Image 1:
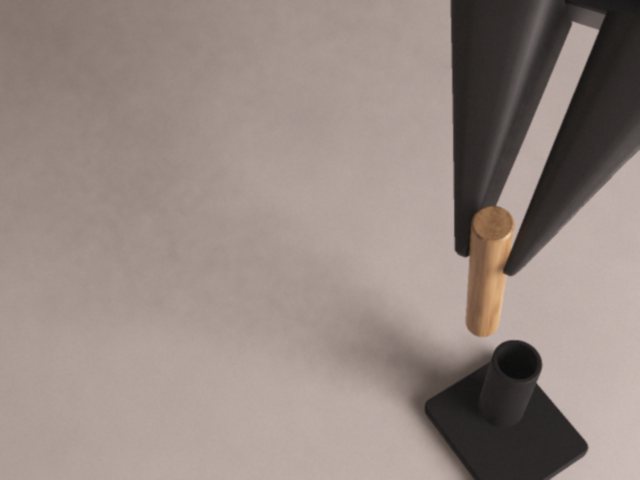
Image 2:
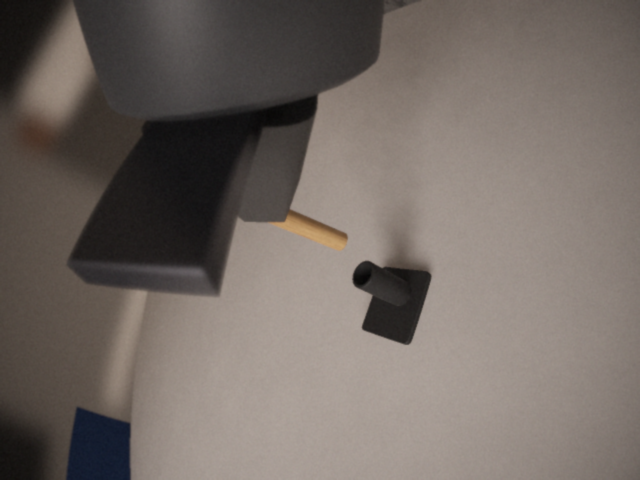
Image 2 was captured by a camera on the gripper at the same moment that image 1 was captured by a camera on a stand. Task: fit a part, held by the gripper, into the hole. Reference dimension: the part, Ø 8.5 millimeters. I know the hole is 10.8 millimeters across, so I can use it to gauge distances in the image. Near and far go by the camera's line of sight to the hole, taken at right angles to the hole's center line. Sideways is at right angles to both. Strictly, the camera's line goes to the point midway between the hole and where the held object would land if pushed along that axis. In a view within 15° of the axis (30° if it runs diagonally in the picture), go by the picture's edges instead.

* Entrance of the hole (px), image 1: [517, 361]

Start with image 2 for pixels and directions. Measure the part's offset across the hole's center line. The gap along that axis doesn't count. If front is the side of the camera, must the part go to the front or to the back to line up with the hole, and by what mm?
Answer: To the front, 8.3 mm.

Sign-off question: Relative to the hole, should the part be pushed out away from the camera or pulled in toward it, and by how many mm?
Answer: In toward the camera, 8.3 mm

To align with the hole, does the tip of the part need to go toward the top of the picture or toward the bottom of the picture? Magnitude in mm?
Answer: 8.2 mm down
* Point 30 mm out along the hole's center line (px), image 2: [311, 247]
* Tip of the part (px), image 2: [342, 242]
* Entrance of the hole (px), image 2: [362, 274]
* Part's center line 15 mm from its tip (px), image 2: [313, 230]
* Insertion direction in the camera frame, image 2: [0.75, 0.41, 0.52]
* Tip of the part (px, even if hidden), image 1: [482, 322]
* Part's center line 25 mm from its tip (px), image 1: [486, 284]

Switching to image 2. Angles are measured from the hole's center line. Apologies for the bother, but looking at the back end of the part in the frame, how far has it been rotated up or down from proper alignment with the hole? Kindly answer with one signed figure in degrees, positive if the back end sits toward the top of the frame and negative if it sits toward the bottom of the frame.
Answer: -6°

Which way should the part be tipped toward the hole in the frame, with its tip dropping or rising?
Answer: dropping
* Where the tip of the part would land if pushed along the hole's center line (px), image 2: [360, 252]

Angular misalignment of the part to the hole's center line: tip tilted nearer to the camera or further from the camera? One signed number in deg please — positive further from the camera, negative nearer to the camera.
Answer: -8

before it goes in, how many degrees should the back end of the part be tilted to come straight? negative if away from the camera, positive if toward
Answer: +8°
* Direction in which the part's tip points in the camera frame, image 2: [0.85, 0.34, 0.40]
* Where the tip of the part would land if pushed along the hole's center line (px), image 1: [476, 343]
